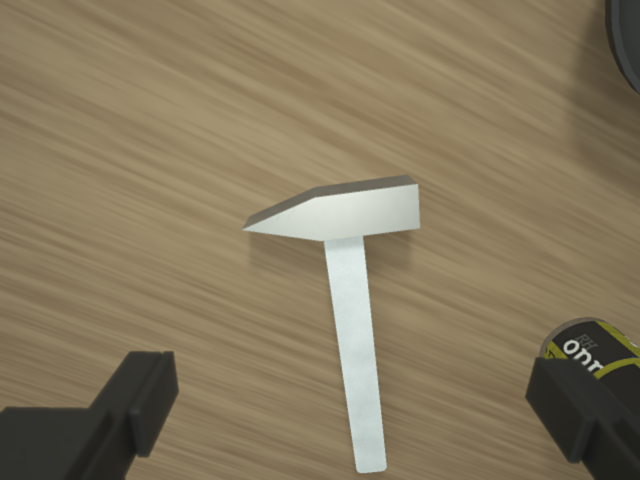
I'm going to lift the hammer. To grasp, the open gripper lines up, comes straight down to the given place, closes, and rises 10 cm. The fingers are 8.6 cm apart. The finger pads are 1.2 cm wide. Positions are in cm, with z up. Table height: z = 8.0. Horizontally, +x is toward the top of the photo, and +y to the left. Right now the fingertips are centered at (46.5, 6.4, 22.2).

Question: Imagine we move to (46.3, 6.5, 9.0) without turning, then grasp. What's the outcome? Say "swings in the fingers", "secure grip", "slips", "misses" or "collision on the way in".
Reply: collision on the way in
